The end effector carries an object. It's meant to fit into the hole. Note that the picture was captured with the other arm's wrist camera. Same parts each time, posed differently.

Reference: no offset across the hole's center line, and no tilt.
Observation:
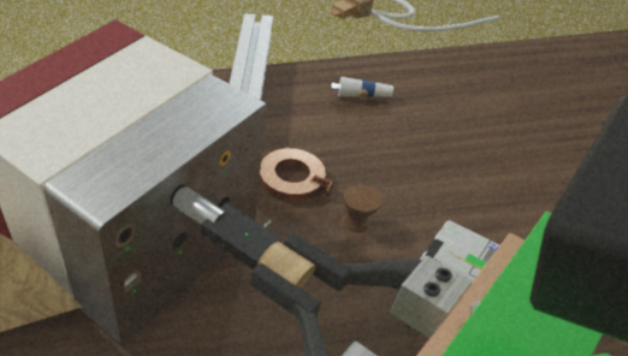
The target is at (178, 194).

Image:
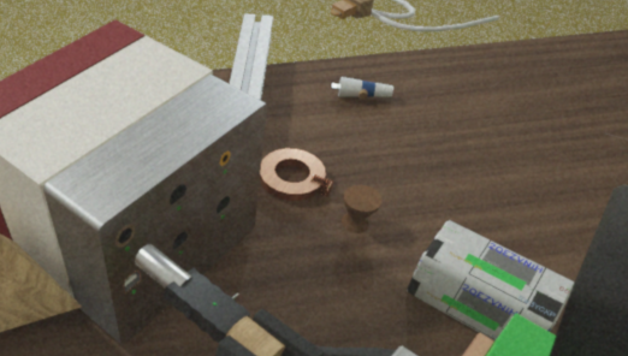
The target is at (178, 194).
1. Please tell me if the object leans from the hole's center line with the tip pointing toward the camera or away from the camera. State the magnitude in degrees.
4 deg toward
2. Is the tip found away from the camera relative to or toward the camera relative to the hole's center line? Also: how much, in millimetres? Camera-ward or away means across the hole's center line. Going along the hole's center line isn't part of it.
16.1 mm toward

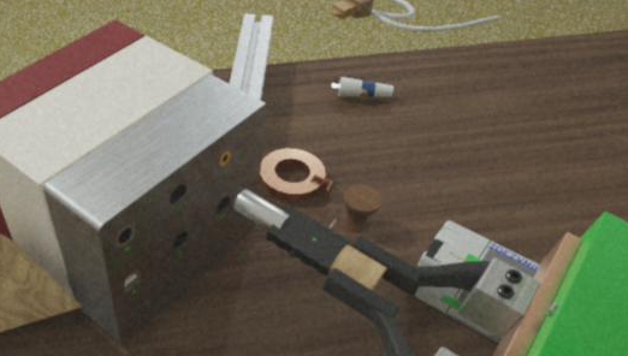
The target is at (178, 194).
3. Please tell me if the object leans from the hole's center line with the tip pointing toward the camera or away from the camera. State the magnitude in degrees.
6 deg toward
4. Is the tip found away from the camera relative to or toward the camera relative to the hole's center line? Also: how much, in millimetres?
6.4 mm away

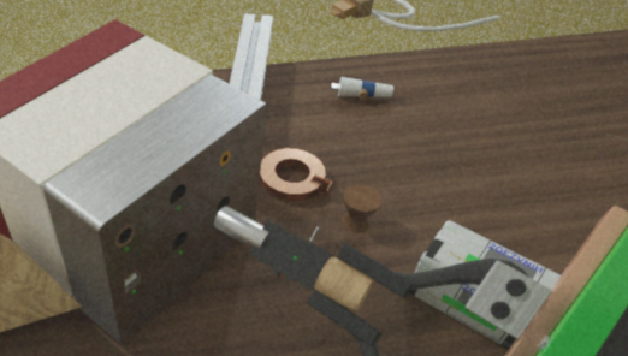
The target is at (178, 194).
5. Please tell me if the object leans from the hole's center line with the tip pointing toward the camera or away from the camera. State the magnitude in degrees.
3 deg toward
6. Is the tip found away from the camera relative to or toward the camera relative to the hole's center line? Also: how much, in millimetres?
1.5 mm toward

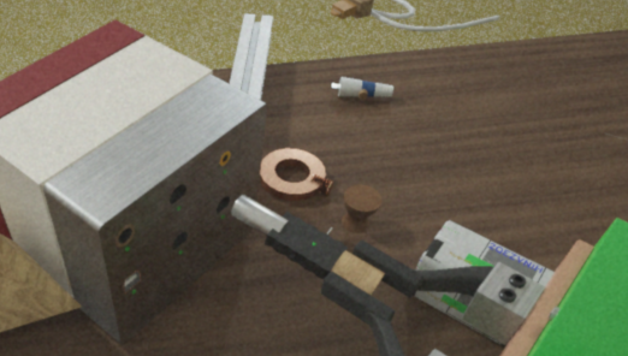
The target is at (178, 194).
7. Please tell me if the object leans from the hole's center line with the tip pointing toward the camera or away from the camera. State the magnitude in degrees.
9 deg toward
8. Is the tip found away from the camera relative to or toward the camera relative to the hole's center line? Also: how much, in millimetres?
5.8 mm away

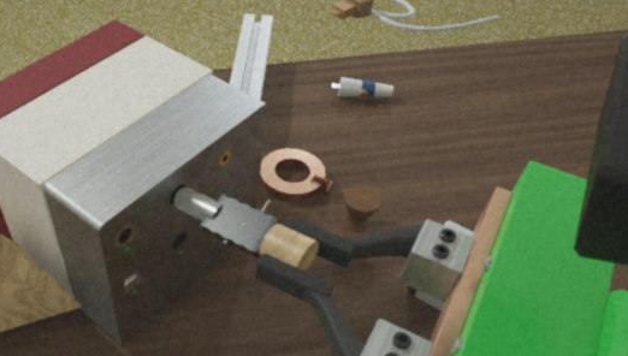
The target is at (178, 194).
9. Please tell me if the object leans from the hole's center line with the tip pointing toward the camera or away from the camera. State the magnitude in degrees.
10 deg away
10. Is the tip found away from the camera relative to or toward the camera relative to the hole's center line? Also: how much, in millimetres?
0.1 mm toward

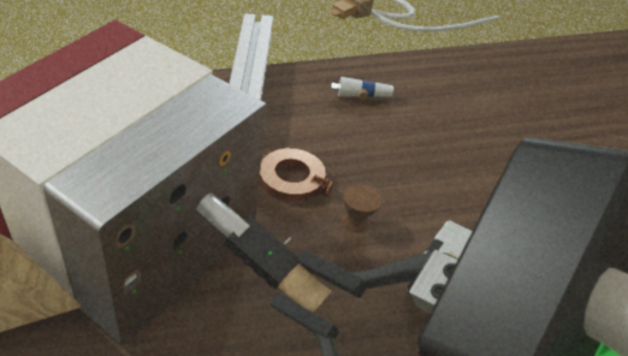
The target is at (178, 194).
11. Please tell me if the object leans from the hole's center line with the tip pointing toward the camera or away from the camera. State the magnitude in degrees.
14 deg toward
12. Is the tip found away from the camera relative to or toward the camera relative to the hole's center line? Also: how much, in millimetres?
5.0 mm away

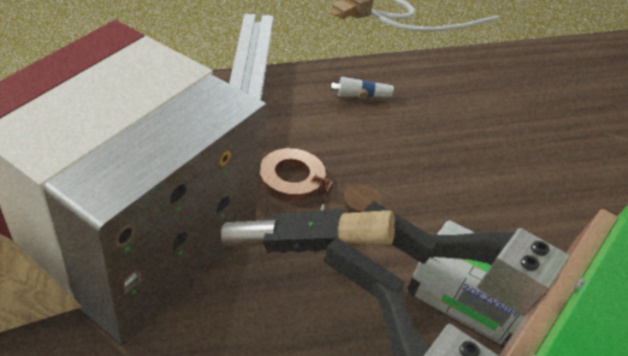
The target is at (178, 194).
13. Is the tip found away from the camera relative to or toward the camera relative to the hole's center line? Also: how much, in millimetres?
1.0 mm toward
